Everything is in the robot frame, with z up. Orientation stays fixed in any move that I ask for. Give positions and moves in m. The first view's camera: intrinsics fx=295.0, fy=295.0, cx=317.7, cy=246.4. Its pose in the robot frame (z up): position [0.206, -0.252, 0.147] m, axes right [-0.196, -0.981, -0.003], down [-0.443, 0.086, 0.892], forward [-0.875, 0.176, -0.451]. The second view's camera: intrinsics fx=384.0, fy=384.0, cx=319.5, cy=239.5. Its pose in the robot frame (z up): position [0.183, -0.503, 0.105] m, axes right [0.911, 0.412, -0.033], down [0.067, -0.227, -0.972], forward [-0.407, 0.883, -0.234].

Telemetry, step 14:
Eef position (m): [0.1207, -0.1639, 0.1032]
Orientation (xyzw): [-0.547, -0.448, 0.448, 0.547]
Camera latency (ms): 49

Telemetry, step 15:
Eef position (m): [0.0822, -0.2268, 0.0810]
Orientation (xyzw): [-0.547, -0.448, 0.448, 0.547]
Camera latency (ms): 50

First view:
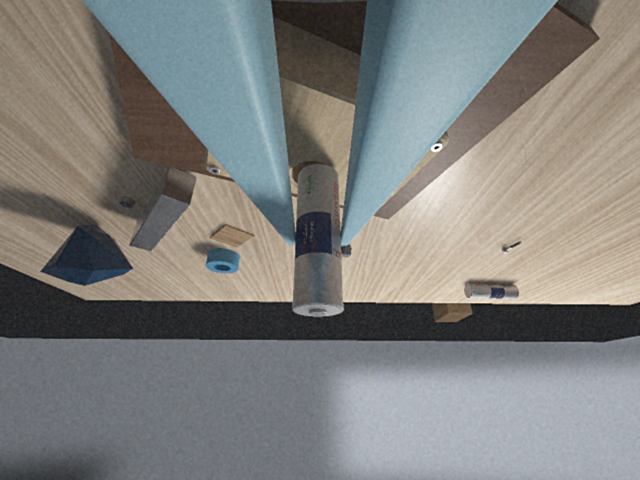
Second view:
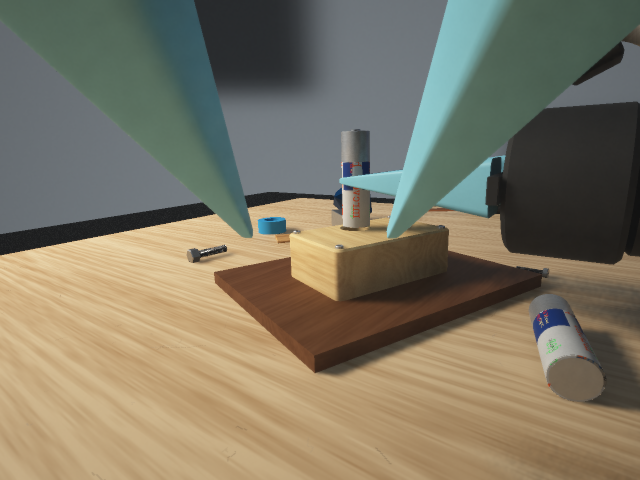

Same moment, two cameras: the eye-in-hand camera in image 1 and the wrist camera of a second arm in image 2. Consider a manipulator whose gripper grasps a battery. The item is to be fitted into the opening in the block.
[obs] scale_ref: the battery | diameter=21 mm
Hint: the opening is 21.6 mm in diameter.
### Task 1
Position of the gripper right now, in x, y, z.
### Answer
[0.0822, -0.2268, 0.0810]

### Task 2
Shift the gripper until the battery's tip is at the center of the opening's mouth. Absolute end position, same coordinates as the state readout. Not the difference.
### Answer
[0.0799, -0.2226, 0.0783]
